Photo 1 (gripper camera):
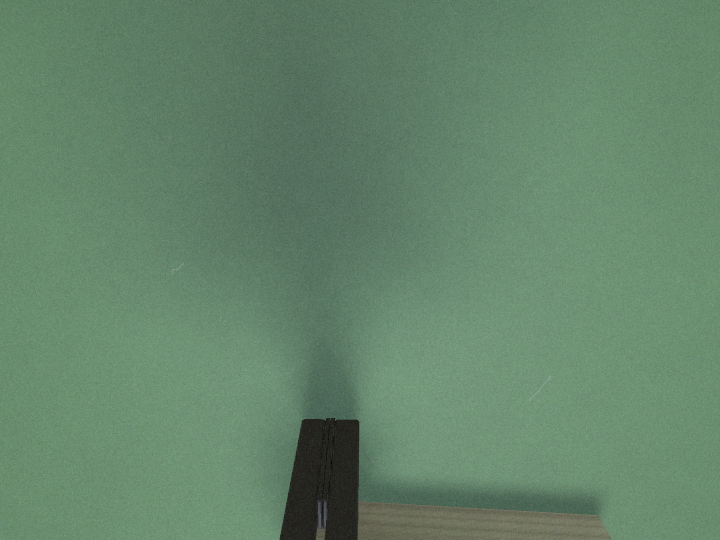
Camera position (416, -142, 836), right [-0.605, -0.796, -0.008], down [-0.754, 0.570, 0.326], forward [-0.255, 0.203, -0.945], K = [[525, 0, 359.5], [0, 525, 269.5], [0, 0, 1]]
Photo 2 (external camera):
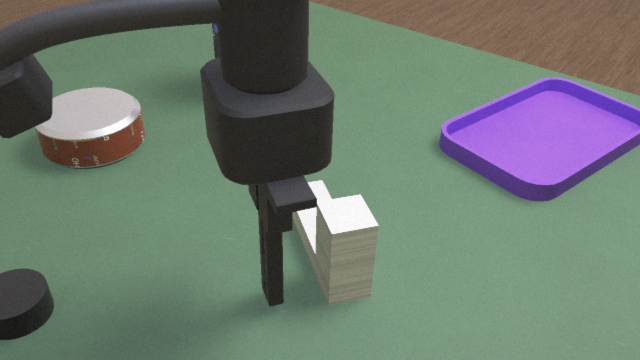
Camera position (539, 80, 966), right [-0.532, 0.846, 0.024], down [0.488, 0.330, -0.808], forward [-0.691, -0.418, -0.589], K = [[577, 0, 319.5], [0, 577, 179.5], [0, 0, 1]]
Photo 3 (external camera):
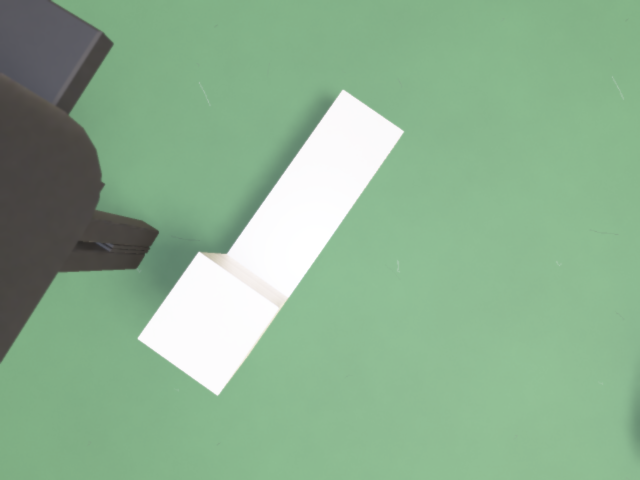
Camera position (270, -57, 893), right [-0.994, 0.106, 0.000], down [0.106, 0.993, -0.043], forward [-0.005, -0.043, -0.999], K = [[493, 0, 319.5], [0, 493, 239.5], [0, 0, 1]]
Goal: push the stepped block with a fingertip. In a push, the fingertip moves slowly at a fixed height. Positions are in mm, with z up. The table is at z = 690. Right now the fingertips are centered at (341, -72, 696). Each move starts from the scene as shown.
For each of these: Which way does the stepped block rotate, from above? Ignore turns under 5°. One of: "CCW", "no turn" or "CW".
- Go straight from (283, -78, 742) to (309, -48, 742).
CCW
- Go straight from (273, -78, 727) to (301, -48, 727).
no turn
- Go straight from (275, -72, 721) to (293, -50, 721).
no turn
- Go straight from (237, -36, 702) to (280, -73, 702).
CCW
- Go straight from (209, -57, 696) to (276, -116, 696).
CCW
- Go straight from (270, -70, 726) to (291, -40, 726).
CW
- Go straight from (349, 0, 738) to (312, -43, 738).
no turn
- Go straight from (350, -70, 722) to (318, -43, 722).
CCW
